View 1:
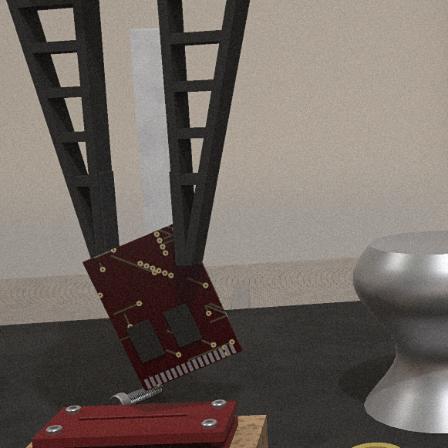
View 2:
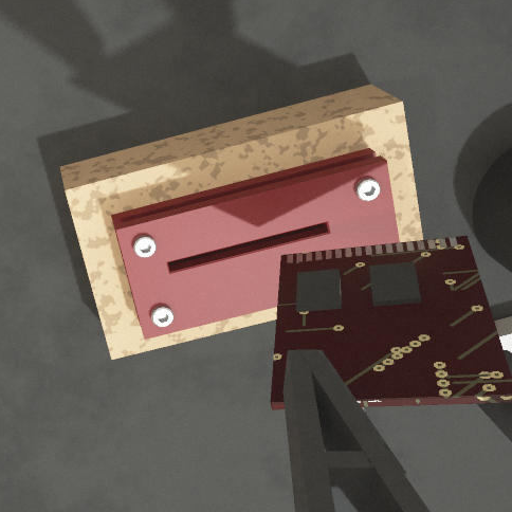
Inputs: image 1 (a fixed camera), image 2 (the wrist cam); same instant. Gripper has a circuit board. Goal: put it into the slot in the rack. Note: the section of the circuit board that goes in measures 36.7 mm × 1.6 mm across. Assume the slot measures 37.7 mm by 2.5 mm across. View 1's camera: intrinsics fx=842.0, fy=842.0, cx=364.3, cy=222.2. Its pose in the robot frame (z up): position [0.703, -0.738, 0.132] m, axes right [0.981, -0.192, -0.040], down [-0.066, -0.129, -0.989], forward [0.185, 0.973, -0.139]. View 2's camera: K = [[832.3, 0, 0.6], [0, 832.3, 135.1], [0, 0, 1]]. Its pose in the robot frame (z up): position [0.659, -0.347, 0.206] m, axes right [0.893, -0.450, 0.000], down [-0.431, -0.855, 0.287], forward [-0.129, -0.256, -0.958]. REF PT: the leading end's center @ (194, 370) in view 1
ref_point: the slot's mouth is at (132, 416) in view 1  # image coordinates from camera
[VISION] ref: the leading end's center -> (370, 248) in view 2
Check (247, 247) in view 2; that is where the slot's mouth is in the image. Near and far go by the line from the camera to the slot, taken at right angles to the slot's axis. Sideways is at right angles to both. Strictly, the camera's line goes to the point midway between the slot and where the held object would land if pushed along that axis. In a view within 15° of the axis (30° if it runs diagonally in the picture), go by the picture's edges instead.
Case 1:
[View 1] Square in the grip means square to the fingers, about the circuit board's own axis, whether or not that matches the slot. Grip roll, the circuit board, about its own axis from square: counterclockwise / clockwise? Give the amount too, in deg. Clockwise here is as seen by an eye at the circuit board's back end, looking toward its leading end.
counterclockwise, 19°

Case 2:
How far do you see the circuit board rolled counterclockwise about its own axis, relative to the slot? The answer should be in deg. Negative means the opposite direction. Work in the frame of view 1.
2

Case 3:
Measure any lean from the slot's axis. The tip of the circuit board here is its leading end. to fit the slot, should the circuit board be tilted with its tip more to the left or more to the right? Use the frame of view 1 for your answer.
left

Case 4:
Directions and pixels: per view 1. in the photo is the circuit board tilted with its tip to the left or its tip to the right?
right

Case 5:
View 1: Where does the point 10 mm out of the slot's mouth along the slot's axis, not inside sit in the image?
(130, 389)

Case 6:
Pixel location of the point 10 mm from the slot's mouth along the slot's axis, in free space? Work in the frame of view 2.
(260, 266)

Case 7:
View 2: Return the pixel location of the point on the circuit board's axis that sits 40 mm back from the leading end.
(383, 365)

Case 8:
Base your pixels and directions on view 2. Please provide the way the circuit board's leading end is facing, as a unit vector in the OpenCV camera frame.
[0.33, -0.39, 0.86]

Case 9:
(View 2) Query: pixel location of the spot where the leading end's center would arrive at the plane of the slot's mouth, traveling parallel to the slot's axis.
(342, 220)

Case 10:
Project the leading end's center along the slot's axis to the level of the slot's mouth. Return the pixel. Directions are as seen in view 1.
(197, 413)

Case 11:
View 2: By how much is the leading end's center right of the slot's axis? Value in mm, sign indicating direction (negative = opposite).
21

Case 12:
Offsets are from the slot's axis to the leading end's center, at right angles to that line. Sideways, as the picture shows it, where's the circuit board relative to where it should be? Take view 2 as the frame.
Too far right
